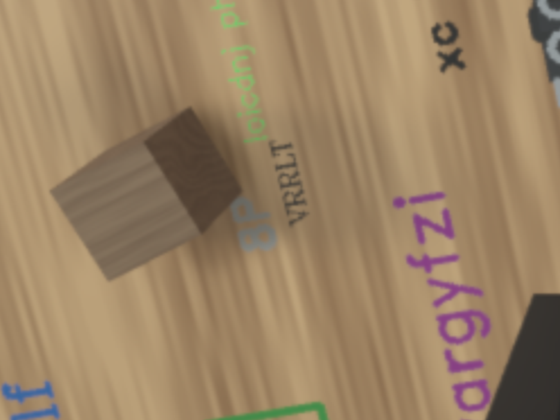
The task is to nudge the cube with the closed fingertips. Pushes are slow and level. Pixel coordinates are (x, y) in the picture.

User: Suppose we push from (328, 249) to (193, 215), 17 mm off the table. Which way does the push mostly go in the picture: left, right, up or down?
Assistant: left

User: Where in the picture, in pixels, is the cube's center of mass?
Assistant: (150, 191)

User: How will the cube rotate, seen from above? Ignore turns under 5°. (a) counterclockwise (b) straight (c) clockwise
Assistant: b
